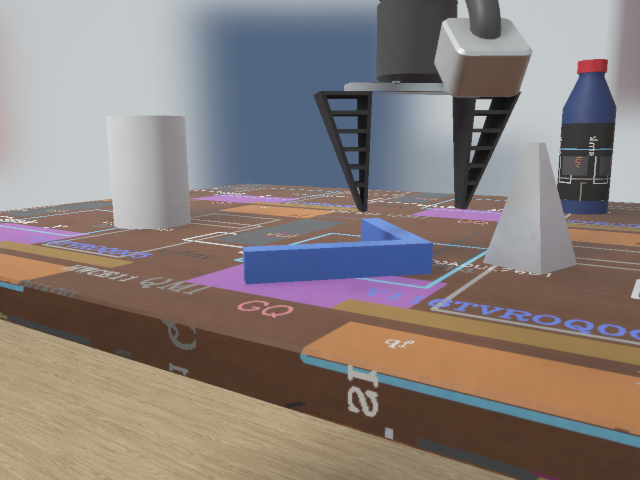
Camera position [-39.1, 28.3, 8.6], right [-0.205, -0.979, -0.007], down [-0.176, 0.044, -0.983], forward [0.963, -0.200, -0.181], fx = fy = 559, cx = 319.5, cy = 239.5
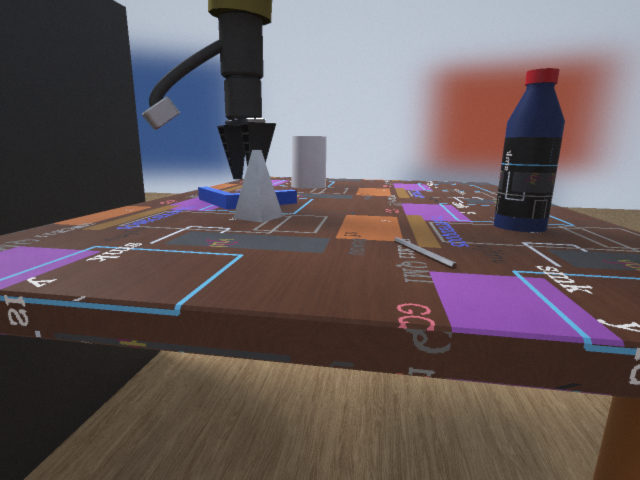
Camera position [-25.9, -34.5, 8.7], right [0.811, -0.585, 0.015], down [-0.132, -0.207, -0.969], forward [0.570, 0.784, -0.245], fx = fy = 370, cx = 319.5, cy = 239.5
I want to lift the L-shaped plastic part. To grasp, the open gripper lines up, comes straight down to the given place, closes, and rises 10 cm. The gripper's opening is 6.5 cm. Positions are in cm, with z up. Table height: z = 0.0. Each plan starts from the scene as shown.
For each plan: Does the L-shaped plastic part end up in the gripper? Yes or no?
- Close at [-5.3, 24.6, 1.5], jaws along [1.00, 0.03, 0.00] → Yes
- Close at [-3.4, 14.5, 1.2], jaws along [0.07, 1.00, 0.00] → Yes
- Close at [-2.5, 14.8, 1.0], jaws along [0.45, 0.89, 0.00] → Yes
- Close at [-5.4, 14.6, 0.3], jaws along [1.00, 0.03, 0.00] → No
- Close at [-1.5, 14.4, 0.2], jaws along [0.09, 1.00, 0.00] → Yes
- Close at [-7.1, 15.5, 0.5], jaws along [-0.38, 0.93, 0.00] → No
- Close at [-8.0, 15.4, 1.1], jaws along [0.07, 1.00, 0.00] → No
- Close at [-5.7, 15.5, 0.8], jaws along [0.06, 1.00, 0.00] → No
